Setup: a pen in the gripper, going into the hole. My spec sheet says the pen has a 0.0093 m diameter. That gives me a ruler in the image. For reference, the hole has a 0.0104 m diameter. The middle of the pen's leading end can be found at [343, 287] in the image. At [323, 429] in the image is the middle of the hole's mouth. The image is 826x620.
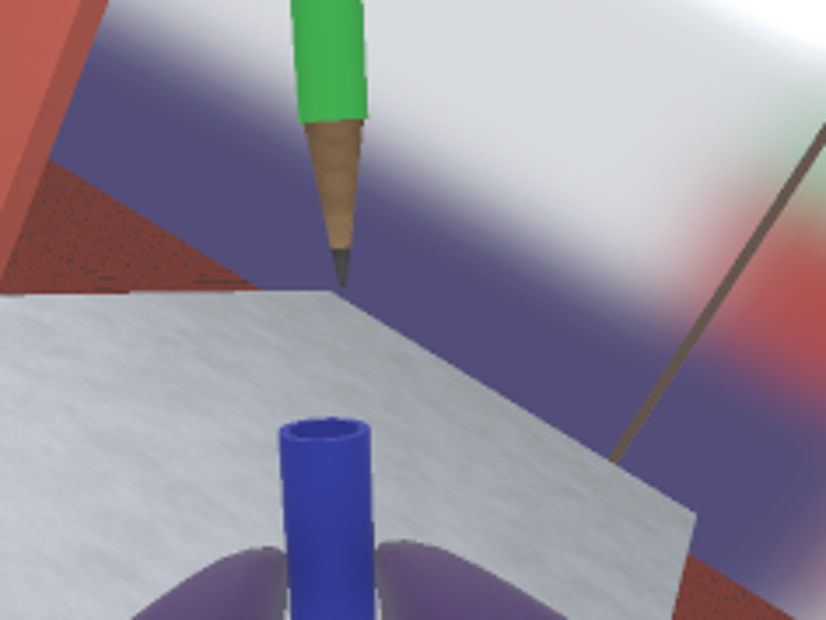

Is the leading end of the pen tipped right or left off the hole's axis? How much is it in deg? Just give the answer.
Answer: right, 0.9 degrees
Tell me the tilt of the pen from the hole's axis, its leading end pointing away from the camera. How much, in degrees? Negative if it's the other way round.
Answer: -1.4
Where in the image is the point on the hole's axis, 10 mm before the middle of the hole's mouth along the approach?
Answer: [320, 360]
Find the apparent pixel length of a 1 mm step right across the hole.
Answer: 6.9
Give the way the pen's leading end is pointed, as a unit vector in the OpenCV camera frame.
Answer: [0.06, 0.94, 0.33]
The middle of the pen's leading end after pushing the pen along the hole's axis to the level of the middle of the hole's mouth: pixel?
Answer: [349, 427]
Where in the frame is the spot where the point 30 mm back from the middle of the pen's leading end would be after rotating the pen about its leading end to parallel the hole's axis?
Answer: [333, 49]
